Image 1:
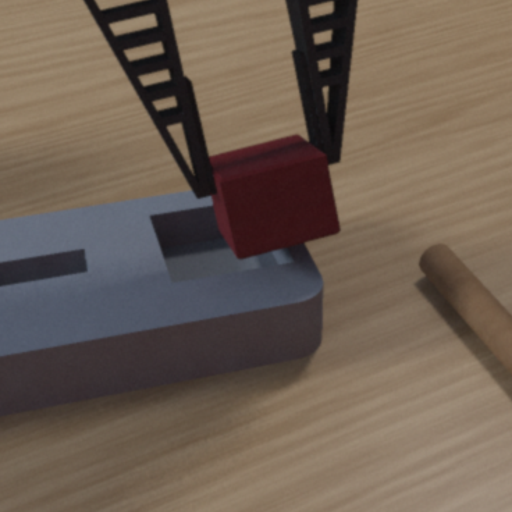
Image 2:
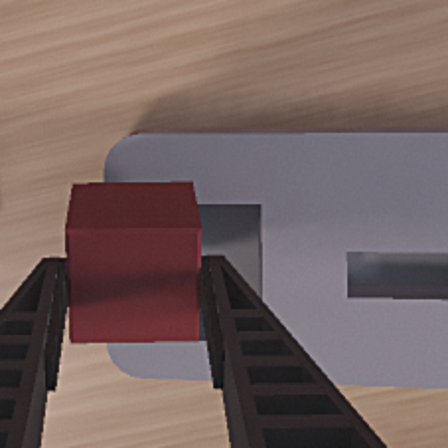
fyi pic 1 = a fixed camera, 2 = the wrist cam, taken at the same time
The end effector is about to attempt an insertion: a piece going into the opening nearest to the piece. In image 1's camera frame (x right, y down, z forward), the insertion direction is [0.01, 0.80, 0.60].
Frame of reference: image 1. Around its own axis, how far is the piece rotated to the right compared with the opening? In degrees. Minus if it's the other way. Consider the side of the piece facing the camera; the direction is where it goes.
-1.2
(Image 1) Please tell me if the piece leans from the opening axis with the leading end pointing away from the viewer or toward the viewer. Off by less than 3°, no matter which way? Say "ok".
toward
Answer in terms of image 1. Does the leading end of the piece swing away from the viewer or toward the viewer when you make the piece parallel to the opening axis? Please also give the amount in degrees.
16.7° away
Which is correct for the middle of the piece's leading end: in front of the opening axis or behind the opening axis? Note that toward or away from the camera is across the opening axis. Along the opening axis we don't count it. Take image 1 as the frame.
in front
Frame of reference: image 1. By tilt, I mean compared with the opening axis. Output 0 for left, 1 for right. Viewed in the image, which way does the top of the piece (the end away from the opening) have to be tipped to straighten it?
1
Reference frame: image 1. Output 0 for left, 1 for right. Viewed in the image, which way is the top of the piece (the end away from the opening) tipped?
0
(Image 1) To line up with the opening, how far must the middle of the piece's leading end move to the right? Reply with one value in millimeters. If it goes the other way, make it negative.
-17.3
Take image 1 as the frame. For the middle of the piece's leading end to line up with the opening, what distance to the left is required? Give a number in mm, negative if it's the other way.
17.3
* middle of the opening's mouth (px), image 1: [219, 238]
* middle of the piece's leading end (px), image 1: [278, 233]
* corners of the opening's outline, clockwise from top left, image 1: [149, 215], [261, 197], [294, 262], [172, 283]
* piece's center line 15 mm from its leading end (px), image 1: [267, 184]
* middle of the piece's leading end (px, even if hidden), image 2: [133, 233]
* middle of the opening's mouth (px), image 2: [193, 272]
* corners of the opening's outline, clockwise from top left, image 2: [125, 203], [261, 204], [263, 342], [126, 338]
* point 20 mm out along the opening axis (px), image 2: [191, 296]
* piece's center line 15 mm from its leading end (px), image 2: [133, 267]
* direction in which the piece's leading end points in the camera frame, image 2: [-0.01, -0.31, 0.95]
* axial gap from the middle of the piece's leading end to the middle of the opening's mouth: 6.2 mm
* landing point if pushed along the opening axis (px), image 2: [135, 228]
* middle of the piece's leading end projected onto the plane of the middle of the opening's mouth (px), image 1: [278, 250]
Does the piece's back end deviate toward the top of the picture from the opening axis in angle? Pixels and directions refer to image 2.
no
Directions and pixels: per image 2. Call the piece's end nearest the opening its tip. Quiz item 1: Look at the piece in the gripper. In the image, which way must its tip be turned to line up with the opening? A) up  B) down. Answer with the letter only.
B
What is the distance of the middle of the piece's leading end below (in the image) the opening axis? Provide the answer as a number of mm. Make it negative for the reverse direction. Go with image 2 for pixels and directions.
-11.2
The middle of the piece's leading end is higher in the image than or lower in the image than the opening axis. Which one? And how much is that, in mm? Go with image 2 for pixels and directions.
11.2 mm higher
